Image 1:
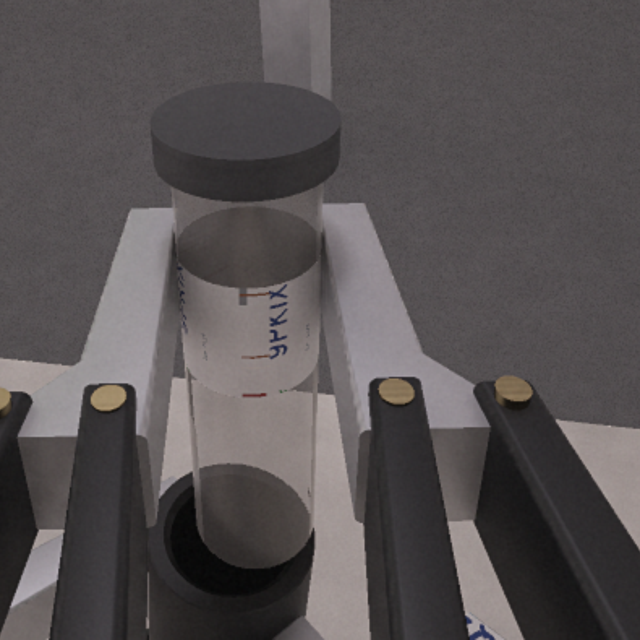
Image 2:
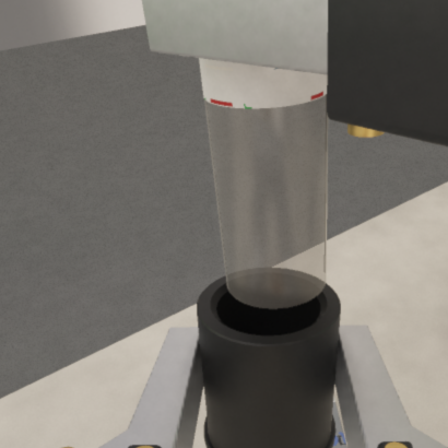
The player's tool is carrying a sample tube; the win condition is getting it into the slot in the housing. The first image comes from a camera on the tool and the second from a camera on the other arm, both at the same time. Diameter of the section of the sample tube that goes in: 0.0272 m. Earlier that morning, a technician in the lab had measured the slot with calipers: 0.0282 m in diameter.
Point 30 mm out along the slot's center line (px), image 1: (237, 436)
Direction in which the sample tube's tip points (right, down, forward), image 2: [0.05, 0.82, 0.57]
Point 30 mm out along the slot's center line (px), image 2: (267, 194)
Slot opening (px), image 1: (231, 530)
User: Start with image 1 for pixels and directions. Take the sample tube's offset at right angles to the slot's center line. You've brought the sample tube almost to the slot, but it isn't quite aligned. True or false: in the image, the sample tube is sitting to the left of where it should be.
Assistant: False
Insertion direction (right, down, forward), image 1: [-0.04, 0.89, 0.45]
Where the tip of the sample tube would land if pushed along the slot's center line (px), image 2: (276, 291)
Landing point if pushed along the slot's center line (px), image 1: (254, 524)
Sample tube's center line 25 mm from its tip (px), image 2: (271, 197)
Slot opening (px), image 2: (268, 301)
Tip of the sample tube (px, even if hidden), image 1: (255, 516)
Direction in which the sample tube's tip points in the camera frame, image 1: [0.03, 0.89, 0.45]
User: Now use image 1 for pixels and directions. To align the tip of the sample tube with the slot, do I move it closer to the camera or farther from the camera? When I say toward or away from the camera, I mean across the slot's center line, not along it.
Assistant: Closer
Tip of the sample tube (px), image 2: (276, 282)
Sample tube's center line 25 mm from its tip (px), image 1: (253, 437)
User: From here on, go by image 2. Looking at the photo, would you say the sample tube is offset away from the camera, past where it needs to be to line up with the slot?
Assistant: Yes
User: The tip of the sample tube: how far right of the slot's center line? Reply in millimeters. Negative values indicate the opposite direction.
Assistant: +2.1
